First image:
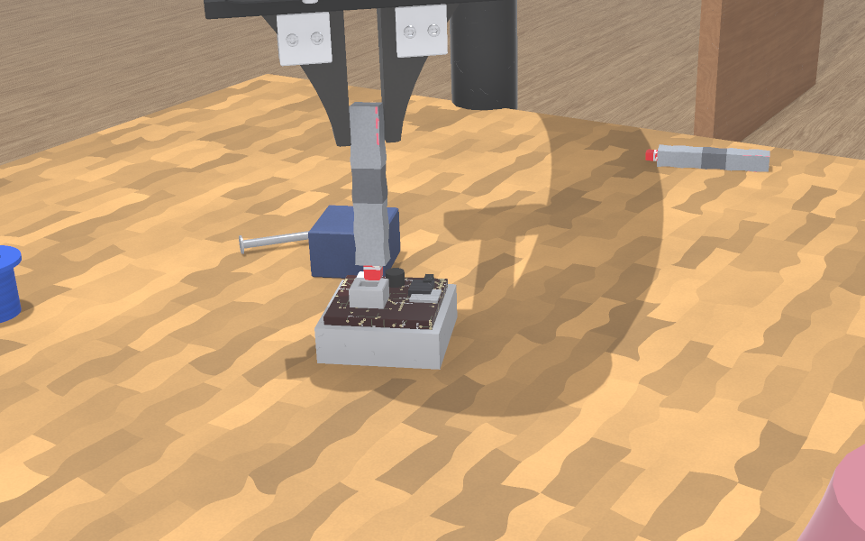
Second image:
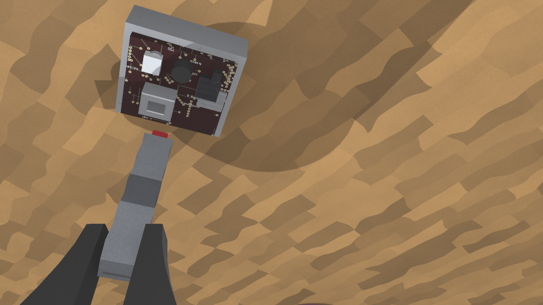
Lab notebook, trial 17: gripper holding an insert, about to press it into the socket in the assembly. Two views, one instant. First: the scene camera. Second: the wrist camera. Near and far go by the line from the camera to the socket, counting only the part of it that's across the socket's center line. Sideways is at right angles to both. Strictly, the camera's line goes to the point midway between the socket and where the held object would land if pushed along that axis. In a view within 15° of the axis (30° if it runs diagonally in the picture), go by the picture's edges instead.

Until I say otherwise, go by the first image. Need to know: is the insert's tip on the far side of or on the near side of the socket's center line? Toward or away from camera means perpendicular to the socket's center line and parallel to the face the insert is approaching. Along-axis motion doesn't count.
near side

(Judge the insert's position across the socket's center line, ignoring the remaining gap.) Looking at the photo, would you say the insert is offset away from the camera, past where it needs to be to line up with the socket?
No

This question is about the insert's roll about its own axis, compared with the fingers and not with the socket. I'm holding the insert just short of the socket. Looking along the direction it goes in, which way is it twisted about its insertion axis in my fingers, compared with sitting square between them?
Clockwise

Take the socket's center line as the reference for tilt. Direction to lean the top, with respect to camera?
Toward the camera.

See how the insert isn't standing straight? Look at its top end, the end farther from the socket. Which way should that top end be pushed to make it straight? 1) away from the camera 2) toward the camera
2
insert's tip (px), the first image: (373, 278)
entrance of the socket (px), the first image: (368, 283)
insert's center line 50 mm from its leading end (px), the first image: (367, 141)
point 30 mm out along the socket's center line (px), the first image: (364, 206)
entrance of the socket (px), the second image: (156, 108)
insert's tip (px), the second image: (160, 135)
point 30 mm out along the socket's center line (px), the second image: (138, 163)
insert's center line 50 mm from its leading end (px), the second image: (128, 234)
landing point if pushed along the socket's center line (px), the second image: (162, 125)
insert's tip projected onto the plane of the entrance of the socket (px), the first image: (374, 293)

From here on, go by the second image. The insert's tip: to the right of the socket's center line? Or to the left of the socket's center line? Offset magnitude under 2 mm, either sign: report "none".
right

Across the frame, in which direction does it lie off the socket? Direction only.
right
